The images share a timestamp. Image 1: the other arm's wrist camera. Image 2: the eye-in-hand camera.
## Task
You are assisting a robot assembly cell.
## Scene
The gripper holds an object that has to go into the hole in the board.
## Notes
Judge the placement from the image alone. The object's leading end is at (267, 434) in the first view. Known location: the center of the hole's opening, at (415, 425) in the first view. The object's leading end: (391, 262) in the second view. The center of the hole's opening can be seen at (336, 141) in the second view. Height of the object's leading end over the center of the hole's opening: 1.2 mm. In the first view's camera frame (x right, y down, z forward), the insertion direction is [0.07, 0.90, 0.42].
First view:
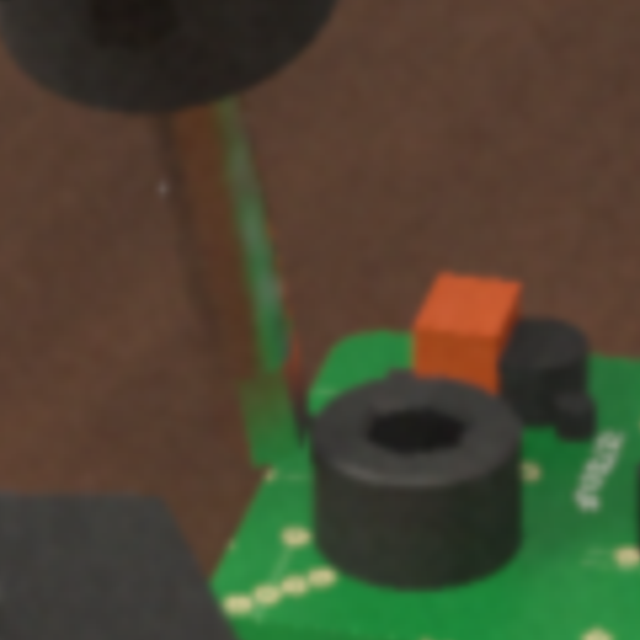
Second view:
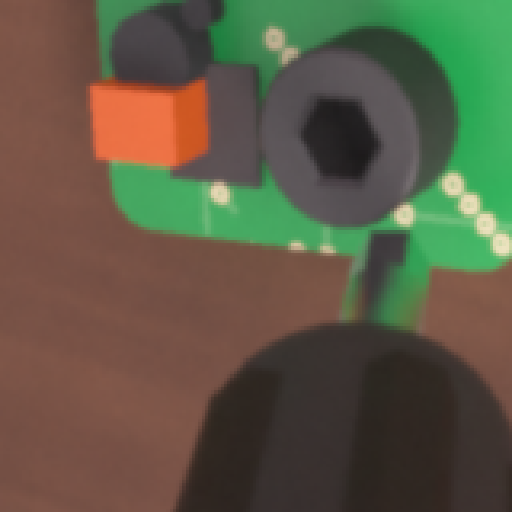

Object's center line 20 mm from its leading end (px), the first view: (225, 245)
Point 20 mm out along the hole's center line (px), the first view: (410, 171)
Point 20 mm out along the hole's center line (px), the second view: (225, 206)
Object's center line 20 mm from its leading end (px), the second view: (378, 347)
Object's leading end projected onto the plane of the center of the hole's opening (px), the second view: (396, 258)
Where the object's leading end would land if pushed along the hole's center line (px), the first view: (267, 449)

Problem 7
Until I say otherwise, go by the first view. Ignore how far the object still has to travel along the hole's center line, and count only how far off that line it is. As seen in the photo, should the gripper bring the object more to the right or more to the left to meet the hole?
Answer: It should bring it more to the right.

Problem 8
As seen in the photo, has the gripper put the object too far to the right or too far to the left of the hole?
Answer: It has put it too far to the left.

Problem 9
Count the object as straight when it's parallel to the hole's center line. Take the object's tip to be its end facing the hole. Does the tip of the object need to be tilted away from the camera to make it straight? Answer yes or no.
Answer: no

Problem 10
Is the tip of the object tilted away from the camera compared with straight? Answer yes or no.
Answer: yes

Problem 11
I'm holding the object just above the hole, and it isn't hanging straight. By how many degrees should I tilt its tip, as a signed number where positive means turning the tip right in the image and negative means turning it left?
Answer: -6.2°

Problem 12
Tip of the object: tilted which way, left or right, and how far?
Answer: 6.2° to the right

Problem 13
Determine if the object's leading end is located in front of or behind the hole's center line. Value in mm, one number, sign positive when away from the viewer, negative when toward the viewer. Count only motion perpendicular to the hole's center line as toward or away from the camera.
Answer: -2.8

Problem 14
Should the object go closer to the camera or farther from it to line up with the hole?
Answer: Farther

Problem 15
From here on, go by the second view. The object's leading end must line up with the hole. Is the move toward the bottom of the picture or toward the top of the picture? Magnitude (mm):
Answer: 9.1 mm up

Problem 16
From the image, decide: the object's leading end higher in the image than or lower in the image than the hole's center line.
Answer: Lower
